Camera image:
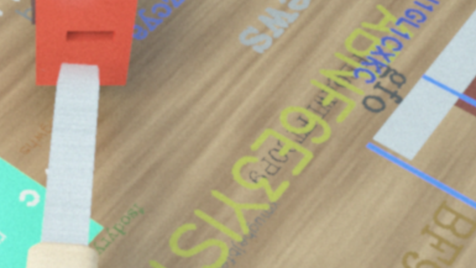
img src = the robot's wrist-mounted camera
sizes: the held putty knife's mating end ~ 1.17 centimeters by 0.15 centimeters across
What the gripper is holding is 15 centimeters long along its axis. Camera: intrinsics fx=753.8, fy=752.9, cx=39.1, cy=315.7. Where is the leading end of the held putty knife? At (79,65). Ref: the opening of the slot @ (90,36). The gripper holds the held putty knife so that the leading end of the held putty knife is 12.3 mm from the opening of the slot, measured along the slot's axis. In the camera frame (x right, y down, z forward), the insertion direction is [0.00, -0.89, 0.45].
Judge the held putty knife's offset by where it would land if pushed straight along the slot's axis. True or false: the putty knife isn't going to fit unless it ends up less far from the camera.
False
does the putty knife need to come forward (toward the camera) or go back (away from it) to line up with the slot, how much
back, 1 mm
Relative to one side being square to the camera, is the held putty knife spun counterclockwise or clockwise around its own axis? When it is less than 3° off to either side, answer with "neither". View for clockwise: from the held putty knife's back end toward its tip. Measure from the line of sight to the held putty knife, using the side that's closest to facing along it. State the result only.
neither
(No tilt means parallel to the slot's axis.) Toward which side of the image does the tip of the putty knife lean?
Right
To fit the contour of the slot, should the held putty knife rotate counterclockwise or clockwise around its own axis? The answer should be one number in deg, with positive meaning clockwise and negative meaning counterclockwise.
0
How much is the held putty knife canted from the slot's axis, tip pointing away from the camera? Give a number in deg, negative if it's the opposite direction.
1
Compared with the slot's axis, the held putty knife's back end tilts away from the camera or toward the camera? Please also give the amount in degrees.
toward, 1°
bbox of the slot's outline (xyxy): [66, 30, 115, 41]
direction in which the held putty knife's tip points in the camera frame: [0.09, -0.89, 0.46]
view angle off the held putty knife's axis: 44°
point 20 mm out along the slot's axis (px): (92,86)
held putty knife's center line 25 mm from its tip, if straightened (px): (82,133)
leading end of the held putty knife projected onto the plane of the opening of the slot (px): (78,34)
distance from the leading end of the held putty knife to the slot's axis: 3 mm
